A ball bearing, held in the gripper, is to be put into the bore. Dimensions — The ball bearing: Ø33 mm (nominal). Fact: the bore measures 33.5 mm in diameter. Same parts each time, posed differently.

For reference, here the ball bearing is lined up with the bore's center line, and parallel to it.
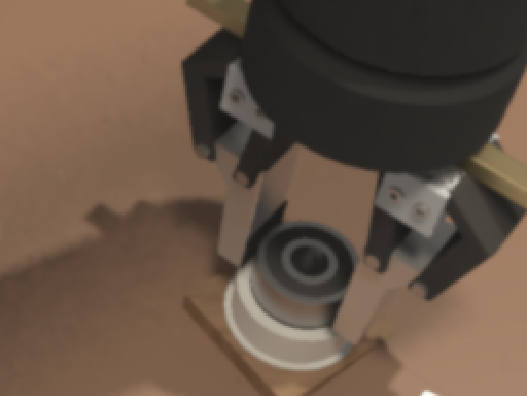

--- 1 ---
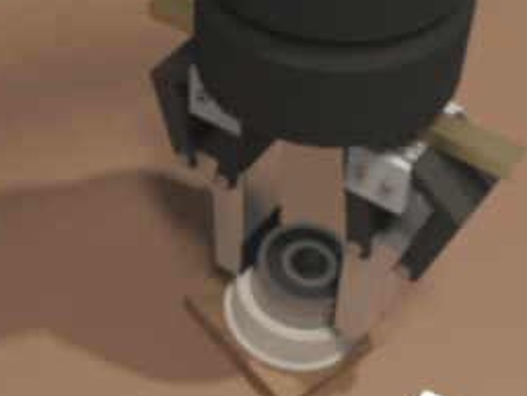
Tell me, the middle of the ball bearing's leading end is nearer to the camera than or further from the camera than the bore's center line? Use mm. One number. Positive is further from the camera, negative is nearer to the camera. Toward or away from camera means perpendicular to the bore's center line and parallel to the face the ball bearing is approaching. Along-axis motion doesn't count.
0.0
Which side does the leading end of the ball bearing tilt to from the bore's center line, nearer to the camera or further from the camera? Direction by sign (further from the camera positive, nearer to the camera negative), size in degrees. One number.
1
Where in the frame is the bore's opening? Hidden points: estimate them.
(301,286)
